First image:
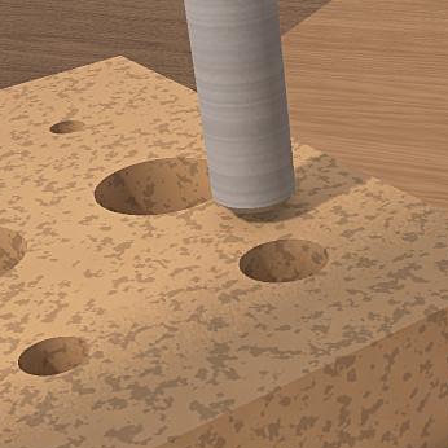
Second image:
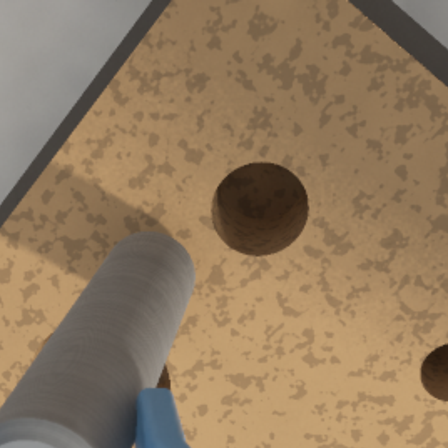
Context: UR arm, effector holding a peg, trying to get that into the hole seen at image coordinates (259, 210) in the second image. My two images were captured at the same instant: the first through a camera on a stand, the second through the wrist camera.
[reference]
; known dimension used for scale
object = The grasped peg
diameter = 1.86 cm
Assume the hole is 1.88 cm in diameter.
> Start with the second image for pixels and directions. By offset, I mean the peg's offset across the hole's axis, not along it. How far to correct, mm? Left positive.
-17.4 mm

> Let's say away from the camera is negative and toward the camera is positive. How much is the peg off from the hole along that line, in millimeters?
-17.1 mm

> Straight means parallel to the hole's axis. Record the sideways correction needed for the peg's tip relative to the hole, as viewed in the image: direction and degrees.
Left, 2°

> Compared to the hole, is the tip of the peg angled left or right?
Right.
